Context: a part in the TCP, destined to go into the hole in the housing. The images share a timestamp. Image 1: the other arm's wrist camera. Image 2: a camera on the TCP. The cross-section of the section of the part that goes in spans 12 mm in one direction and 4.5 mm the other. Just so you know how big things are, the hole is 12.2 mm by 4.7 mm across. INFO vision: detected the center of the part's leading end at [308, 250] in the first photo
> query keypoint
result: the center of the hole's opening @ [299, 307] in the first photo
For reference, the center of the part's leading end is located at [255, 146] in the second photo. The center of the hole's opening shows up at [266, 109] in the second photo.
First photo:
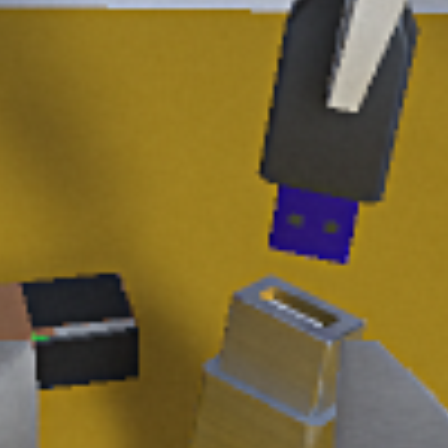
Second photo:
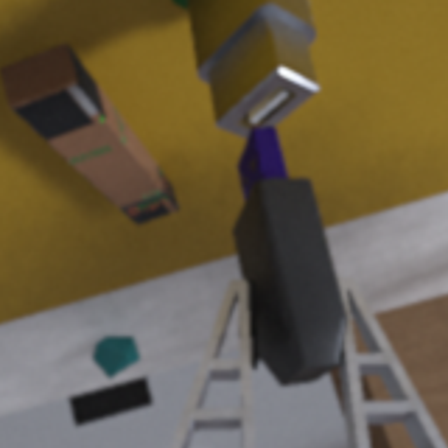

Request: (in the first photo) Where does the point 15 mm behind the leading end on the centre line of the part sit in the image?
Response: [326, 161]

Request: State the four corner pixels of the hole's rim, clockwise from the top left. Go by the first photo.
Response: [257, 295], [275, 286], [341, 318], [324, 328]

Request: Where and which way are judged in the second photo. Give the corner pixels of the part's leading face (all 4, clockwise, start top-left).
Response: [251, 126], [276, 125], [259, 164], [236, 165]

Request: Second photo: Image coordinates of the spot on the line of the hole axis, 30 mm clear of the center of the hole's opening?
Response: [294, 254]

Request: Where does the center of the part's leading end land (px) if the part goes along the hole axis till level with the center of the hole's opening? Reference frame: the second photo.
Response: [248, 110]

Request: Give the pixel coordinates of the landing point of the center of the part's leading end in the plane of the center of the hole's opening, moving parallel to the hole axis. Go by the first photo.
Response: [298, 296]

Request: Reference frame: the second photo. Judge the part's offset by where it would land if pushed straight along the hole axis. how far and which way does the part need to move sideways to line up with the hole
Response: 3.2 mm right

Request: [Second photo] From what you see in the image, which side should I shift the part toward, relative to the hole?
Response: The right

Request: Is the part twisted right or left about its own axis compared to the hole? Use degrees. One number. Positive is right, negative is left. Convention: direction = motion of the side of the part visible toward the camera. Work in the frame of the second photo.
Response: -27

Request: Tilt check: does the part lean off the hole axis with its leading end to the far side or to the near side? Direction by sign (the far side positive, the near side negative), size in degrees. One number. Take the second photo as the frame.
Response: -2

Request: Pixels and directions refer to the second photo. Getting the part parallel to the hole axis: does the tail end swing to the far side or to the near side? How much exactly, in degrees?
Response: near side, 2°

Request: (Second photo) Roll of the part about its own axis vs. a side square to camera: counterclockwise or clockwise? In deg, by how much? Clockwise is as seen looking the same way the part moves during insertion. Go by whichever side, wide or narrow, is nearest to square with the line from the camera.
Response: clockwise, 22°

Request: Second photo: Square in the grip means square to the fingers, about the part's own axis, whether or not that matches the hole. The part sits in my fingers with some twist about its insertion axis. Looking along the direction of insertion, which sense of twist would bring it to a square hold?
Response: Counterclockwise

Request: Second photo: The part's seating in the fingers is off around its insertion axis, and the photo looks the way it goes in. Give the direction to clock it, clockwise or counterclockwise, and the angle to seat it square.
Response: counterclockwise, 13°

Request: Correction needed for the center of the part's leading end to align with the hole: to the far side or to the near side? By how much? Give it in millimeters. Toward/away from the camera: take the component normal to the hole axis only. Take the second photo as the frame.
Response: far side, 0.7 mm

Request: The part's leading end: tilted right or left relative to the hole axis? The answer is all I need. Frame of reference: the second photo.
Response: left
